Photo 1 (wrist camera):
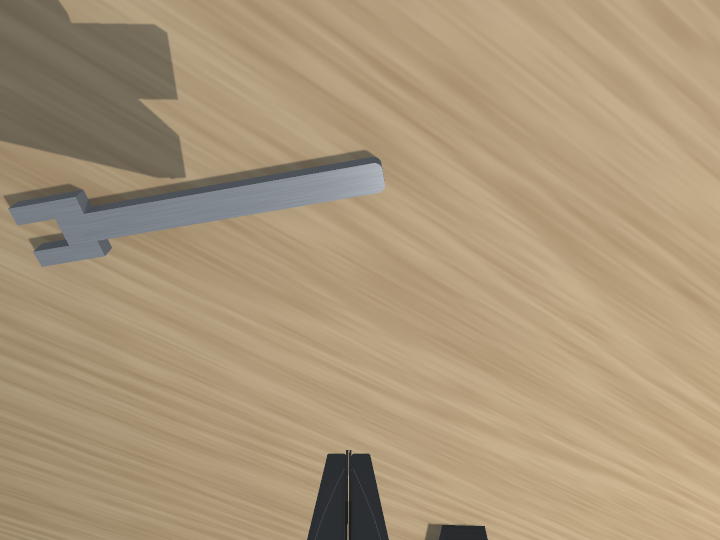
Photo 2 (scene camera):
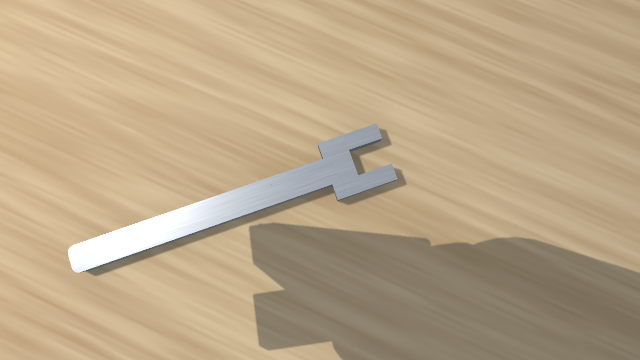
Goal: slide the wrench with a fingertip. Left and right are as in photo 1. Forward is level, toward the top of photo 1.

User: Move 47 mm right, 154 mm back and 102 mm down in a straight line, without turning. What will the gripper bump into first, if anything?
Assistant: Nothing
